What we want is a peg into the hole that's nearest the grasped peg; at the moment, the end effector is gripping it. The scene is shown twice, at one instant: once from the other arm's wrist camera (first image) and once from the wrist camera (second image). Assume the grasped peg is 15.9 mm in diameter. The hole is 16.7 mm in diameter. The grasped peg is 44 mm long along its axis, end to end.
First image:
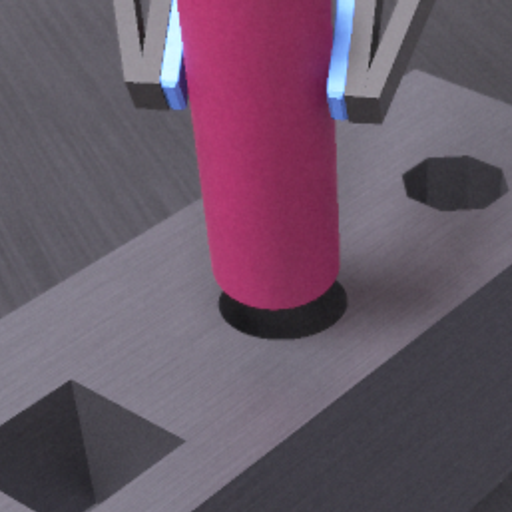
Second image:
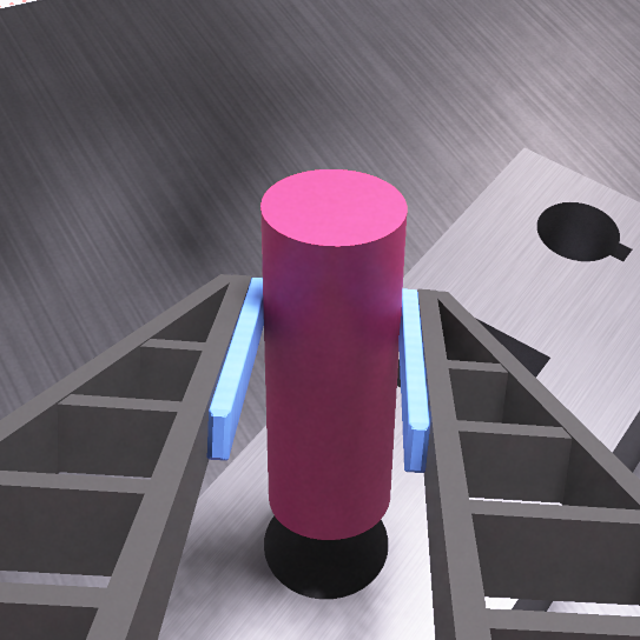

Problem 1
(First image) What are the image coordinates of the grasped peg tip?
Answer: (276, 262)

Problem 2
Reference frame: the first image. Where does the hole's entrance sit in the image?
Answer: (283, 301)

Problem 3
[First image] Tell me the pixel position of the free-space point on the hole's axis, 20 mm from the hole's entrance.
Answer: (273, 162)

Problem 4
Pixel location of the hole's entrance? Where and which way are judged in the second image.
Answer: (326, 543)

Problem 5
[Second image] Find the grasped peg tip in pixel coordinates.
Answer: (329, 494)

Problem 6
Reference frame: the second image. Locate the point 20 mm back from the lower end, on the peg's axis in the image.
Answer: (331, 377)

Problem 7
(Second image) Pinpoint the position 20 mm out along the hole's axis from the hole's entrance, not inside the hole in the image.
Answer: (332, 458)

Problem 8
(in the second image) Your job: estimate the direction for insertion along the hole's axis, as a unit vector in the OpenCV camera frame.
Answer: [-0.11, 0.66, 0.74]

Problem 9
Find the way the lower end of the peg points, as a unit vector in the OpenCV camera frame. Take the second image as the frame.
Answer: [-0.07, 0.80, 0.59]

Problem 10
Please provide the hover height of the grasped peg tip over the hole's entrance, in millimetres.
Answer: 8 mm

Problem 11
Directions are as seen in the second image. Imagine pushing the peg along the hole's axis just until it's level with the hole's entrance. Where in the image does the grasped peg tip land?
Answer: (327, 525)

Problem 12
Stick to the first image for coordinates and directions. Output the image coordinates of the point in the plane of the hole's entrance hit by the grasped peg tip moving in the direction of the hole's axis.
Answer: (280, 313)

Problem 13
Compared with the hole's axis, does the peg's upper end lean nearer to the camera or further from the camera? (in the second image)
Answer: Further

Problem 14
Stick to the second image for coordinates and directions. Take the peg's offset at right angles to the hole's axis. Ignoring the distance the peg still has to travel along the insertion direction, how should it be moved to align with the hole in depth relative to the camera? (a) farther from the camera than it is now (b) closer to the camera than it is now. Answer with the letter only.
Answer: b

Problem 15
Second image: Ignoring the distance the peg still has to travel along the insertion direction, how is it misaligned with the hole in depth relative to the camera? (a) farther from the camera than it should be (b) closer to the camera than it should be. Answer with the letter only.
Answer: a

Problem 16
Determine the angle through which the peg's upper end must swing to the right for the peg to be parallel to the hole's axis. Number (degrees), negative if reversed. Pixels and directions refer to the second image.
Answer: 2

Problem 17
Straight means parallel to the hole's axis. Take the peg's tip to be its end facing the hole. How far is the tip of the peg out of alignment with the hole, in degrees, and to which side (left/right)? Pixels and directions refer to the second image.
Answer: 2 degrees, right
